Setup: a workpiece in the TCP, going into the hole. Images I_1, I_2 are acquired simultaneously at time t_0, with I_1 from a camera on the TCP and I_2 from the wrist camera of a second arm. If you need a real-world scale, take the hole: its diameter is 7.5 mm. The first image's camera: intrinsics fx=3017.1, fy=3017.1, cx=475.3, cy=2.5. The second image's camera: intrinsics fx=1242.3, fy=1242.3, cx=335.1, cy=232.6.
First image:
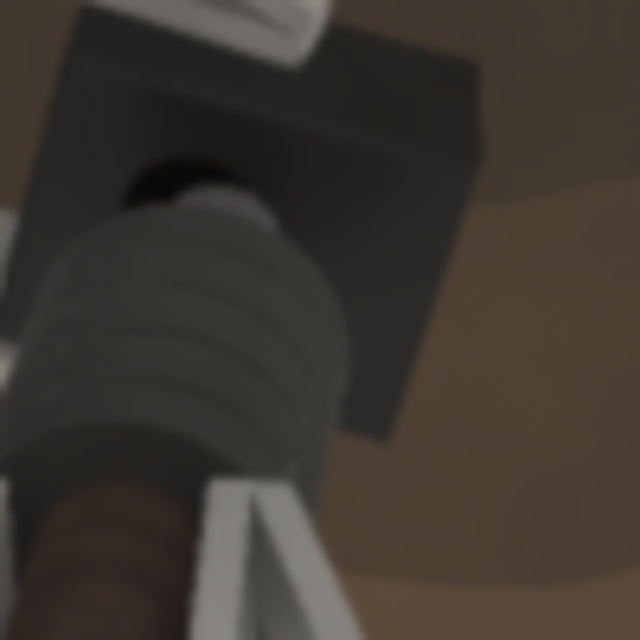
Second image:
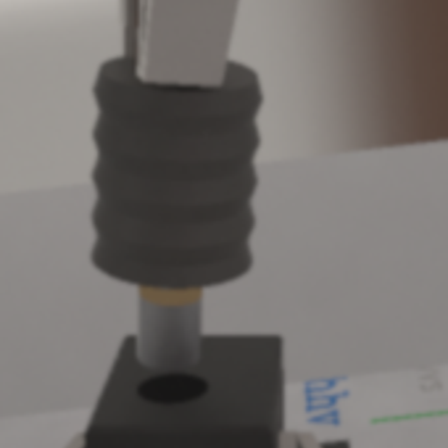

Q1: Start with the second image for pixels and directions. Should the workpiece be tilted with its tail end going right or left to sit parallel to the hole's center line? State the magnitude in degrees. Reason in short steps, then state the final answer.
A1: Tip at [168, 357]
20 mm back along its center line: [175, 178]
If it were straight, that would be at [159, 174]
The difference has a component of 15.5 px right
At about 10.08 px/mm, that's 15.5 / 10.08 = 1.5 mm
Its tail end leans asin(1.5 / 20) = 4° that way, so its tip points left
So: left, 4 degrees
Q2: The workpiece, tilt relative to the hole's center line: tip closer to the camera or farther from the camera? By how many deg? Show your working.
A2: Tip at [168, 357]
20 mm back along its center line: [175, 178]
If it were straight, that would be at [159, 174]
The difference has a component of 3.2 px closer to the camera
At about 2.68 px/mm, that's 3.2 / 2.68 = 1.2 mm
Its tail end leans asin(1.2 / 20) = 3° that way, so its tip points farther from the camera
So: farther, 3 degrees
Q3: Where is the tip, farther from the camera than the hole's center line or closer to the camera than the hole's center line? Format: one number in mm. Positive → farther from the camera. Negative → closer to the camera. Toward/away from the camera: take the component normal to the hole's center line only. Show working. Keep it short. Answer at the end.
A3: The second image: tip at [168, 357], hole at [172, 388]
The first image: tip at [221, 237], hole at [187, 217]
Let g be the gap along the axis, d the offset away from the second image's camera, and s the offset to the right in the second image
s ≈ -0.3 mm
In the second image it looks 3.2 mm out along the axis: 0.91 g + 0.43 d = 3.2
In the first image it looks 2.1 mm across the axis (right is positive): 1.0 d + 0.06 s = 2.1
Solving: g = 2.5 mm, d = 2.1 mm
So: 2.1
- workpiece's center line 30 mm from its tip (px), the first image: [130, 551]
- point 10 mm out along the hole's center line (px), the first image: [171, 296]
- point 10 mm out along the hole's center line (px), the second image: [168, 298]
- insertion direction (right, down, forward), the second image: [0.00, 0.95, 0.31]
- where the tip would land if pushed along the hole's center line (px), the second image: [169, 379]
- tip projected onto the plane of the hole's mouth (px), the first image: [224, 217]
